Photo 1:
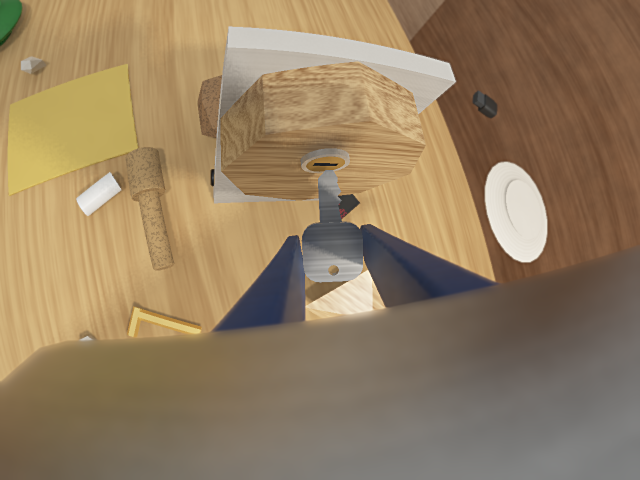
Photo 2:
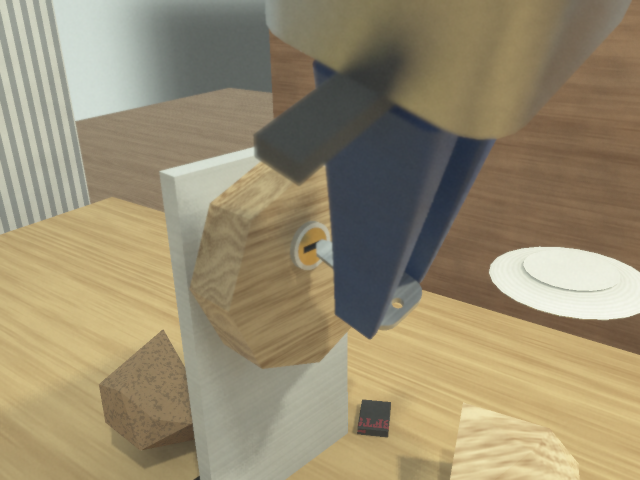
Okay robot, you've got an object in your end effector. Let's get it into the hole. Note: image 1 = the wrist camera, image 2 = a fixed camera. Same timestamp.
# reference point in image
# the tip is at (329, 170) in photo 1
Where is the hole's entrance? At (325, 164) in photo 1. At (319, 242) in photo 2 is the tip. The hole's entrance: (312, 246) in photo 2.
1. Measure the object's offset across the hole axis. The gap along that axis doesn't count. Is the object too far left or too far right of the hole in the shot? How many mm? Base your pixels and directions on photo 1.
Right, 1 mm

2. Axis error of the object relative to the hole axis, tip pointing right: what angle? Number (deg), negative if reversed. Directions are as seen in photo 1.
4.6

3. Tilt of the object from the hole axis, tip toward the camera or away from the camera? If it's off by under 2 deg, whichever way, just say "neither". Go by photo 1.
Toward

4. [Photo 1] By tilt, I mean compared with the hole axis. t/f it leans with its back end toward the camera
false

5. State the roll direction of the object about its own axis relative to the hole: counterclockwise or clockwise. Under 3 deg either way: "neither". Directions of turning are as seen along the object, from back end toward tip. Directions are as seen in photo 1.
Counterclockwise

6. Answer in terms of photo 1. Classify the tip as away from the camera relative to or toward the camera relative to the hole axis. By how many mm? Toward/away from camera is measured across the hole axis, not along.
Toward, 2 mm

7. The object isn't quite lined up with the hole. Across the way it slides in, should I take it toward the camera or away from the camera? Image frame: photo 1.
away

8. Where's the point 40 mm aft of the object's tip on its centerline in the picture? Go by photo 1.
(333, 277)

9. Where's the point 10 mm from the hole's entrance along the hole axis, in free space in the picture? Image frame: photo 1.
(328, 190)

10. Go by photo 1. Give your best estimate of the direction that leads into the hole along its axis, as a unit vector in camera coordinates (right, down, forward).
[-0.11, -0.98, 0.15]

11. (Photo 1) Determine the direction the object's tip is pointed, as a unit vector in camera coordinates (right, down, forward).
[-0.05, -0.98, -0.20]

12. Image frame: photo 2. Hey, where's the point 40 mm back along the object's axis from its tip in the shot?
(404, 311)

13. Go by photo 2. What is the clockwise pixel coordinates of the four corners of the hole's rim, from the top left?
(303, 247), (321, 239), (321, 246), (303, 253)

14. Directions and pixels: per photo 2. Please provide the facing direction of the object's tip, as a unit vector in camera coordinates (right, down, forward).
[-0.71, -0.56, 0.44]

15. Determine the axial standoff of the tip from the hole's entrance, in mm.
3 mm

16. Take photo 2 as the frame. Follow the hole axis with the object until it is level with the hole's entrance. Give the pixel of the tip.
(312, 240)

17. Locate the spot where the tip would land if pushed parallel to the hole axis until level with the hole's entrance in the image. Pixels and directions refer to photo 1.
(328, 161)

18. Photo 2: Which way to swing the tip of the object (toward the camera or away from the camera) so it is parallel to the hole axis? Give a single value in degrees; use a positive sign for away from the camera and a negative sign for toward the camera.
14.2
